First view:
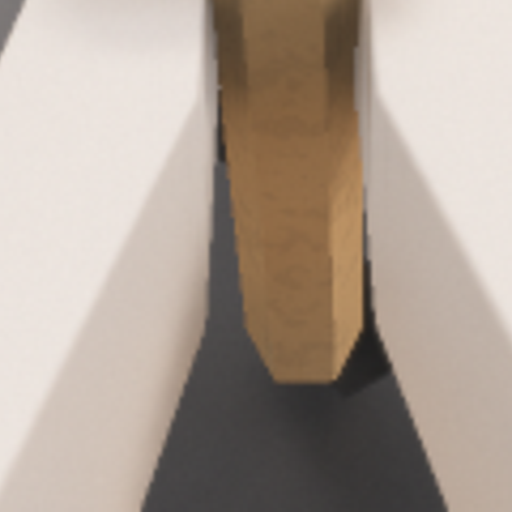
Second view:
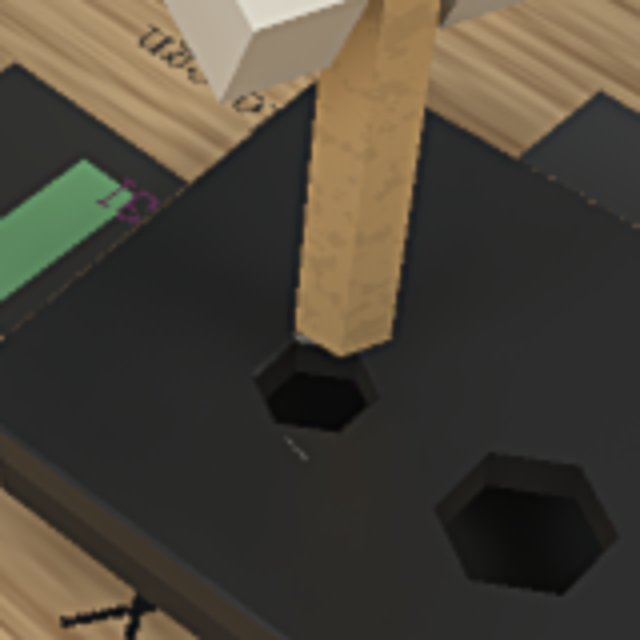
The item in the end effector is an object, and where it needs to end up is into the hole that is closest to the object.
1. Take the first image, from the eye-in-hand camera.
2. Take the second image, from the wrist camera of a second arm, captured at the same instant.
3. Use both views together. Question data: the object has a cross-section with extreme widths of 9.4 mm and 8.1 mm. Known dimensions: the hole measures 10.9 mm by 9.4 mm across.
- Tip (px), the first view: (304, 326)
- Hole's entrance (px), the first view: (347, 321)
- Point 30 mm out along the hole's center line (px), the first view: (355, 161)
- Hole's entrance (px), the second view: (316, 383)
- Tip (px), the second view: (344, 312)
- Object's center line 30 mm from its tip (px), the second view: (372, 77)
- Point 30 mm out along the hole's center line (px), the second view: (318, 142)
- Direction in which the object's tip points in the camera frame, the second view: [0.02, 0.62, 0.78]
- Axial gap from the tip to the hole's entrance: 5.4 mm
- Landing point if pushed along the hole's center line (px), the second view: (343, 352)
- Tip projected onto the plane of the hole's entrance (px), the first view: (304, 350)

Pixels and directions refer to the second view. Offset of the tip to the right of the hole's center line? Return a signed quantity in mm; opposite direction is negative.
2.3

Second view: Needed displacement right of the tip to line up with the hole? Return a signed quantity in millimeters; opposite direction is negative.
-2.3

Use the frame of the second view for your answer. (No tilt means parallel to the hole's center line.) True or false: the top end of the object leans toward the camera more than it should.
True

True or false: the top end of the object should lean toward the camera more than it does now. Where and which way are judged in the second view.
False

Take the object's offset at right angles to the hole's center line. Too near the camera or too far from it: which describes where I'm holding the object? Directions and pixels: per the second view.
Too far from it.

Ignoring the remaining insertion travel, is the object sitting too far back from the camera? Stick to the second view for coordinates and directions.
Yes.

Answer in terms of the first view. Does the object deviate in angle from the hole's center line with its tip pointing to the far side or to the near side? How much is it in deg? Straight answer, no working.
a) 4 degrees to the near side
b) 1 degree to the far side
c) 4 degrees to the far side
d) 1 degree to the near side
a

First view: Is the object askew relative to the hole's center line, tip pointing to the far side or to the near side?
Near side

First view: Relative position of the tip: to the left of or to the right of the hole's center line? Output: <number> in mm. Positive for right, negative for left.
-3.5
